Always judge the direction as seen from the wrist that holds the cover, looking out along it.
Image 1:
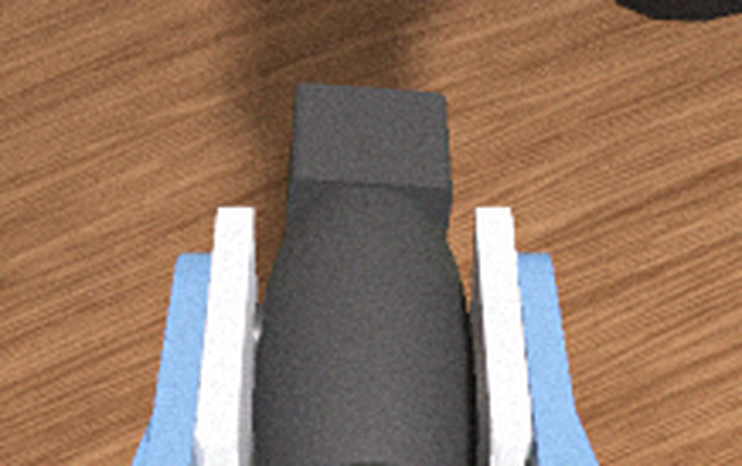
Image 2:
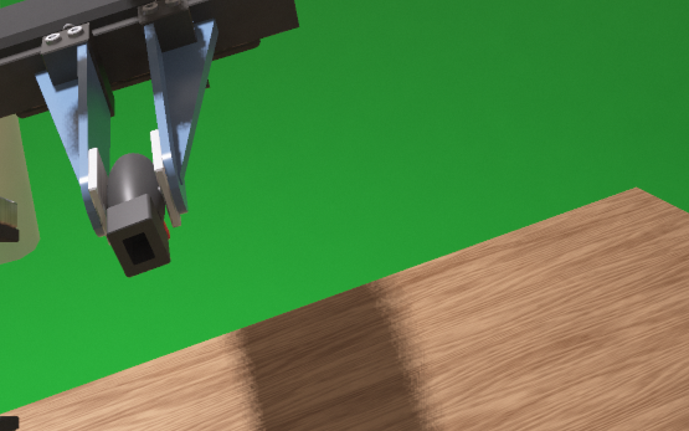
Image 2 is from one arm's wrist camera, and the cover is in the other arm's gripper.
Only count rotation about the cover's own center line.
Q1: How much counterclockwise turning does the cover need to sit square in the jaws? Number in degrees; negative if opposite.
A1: 5

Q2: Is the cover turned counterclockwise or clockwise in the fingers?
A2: Clockwise

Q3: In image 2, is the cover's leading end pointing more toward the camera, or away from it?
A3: Toward
